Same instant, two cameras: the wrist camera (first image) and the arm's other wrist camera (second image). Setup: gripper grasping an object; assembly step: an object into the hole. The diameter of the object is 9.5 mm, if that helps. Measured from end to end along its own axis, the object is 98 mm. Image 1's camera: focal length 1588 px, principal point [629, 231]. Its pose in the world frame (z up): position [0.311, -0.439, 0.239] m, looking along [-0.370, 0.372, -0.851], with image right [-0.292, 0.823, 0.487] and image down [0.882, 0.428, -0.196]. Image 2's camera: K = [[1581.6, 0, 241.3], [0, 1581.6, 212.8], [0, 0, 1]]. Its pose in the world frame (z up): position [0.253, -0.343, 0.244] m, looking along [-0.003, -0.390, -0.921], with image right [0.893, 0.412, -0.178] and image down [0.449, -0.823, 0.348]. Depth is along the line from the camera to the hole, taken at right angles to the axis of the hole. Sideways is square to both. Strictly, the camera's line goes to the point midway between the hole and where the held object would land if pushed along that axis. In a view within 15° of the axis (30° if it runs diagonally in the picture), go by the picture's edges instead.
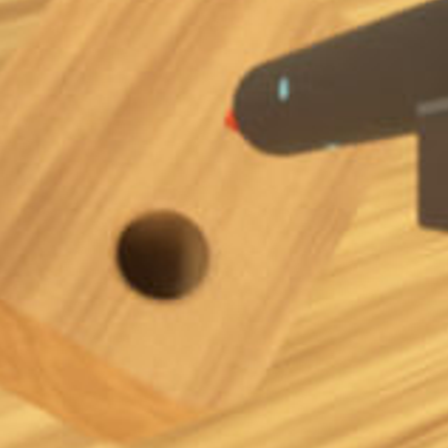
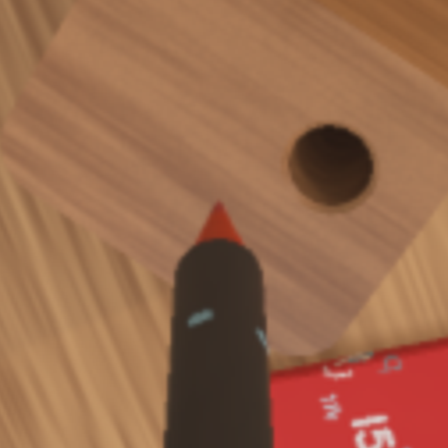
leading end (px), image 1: [227, 122]
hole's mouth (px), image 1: [165, 253]
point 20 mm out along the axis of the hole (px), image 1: [209, 219]
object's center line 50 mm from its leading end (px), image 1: [377, 82]
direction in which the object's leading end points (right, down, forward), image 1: [-0.47, 0.01, 0.88]
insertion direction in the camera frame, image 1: [-0.49, 0.20, 0.85]
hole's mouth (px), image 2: [329, 167]
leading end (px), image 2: [218, 205]
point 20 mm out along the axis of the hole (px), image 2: [308, 222]
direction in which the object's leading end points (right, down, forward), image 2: [-0.01, -0.38, 0.92]
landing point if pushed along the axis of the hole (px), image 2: [250, 148]
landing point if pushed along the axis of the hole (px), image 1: [179, 167]
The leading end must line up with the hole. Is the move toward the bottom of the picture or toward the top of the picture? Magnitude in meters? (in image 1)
down, 0.0106 m
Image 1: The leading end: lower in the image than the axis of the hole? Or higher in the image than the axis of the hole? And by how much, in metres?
higher, 0.0106 m
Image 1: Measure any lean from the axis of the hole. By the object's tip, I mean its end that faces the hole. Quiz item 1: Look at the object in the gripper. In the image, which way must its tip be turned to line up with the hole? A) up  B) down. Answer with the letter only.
B
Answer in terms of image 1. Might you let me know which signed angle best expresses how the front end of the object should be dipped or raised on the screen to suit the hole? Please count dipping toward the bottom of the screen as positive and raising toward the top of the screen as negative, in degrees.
+11°
